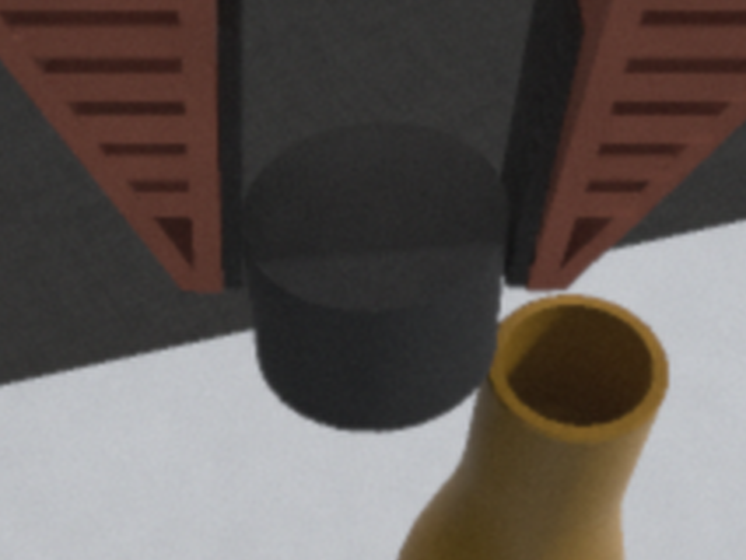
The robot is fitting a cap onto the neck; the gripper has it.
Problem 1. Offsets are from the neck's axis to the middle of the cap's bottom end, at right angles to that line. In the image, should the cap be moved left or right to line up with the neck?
Right
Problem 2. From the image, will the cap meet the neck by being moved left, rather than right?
No
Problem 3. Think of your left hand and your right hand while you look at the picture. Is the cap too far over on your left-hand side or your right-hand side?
It's too far over on the left-hand side.
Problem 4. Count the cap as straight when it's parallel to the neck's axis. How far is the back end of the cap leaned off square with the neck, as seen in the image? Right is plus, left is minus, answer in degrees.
-5°
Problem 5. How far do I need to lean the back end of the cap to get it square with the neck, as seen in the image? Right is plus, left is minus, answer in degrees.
5°
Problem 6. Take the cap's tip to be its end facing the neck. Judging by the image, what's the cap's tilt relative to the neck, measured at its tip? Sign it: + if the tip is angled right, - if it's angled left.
5°
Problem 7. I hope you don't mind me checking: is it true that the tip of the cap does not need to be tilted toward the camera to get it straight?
Yes
